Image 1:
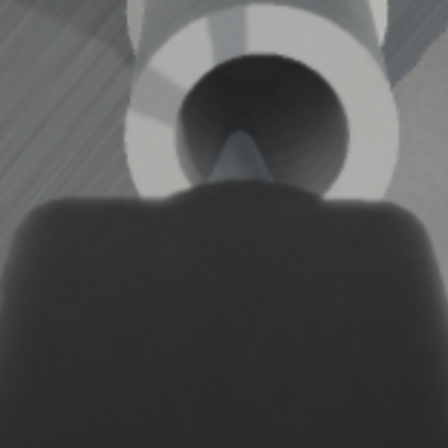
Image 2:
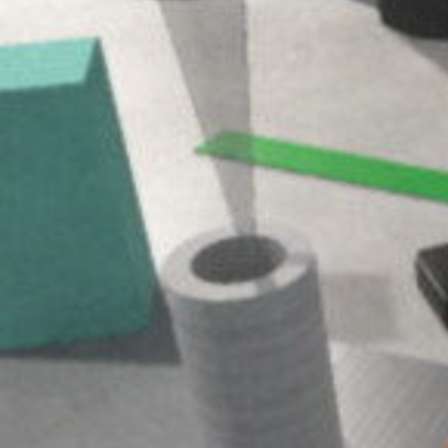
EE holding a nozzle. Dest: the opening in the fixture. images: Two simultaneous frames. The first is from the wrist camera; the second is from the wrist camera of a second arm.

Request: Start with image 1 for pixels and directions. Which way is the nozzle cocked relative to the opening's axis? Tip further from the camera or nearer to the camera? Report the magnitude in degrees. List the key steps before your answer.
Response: If it were straight, the nozzle would be seen about 18° from end-on
It's seen about 16° from end-on
Its rear end leans 18 - 16 = 2° nearer to the camera, so its tip points further from the camera
So: further, 2 deg

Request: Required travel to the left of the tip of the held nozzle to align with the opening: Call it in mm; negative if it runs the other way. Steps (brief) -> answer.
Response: Tip at (239,145), opening at (261,137)
Gap along the axis ≈ 1.3 mm
Pushed straight in, it lands at (239,140)
Its miss has a component of 22.4 px to the left
Scale that way ≈ 12.44 px/mm
Offset = 22.4 / 12.44 = 1.8 mm
So: -1.8
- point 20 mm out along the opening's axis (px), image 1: (265,222)
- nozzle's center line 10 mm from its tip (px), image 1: (240,182)
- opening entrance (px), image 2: (238,259)
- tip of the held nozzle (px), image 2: (249,248)
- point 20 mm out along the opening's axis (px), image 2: (214,134)
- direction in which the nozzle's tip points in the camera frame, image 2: [0.03, 0.82, 0.57]
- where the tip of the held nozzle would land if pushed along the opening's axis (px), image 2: (250,255)

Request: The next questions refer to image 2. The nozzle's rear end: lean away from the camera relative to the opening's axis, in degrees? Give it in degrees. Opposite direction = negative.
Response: -2

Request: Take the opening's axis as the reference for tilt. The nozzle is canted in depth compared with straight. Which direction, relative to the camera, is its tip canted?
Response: Away from the camera

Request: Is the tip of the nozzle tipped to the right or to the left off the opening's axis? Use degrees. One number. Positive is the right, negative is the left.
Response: 0

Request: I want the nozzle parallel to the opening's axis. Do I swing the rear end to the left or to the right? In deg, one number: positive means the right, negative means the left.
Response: 0
